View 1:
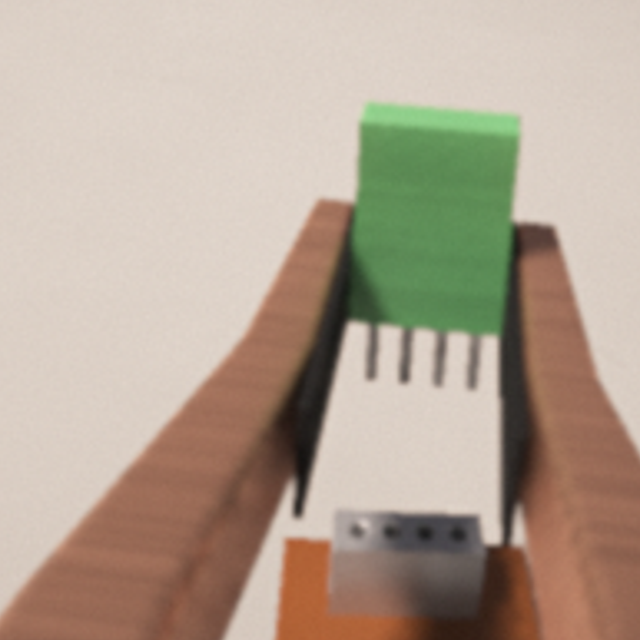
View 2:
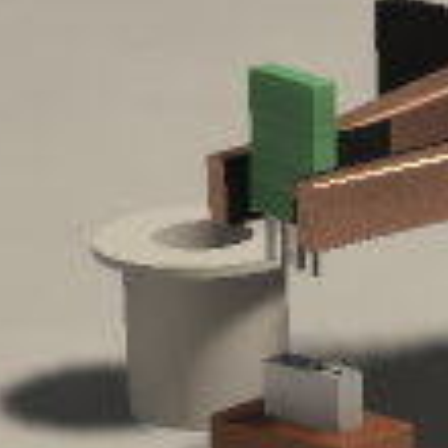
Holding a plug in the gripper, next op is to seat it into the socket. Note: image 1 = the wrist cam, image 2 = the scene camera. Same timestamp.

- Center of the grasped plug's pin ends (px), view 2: (293, 267)
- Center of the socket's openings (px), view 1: (408, 531)
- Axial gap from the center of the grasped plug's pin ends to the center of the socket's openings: 16.4 mm
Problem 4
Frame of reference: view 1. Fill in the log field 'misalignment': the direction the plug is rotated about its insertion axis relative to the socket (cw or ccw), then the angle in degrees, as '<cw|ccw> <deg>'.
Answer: cw 7
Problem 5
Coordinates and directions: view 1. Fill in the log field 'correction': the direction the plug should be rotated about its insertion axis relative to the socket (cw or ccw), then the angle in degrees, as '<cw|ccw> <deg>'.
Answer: ccw 7
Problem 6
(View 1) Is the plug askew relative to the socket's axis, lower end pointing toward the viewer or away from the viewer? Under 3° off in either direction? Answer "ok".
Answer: ok
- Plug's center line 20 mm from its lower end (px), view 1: (434, 211)
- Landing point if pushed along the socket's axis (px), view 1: (406, 508)
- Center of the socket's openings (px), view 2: (311, 365)
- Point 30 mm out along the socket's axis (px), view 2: (303, 176)
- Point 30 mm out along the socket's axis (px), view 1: (436, 284)
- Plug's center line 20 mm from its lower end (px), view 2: (292, 139)
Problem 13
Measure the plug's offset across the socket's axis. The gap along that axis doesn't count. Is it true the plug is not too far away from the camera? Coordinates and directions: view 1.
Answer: No
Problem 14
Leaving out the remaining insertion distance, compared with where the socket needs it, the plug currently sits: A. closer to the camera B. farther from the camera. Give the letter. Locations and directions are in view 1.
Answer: B
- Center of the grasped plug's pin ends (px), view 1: (420, 381)
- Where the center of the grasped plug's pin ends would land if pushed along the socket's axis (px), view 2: (297, 370)
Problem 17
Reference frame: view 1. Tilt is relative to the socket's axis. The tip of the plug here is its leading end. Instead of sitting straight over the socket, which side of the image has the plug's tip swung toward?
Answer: Right
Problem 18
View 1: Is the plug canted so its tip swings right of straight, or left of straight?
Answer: Right
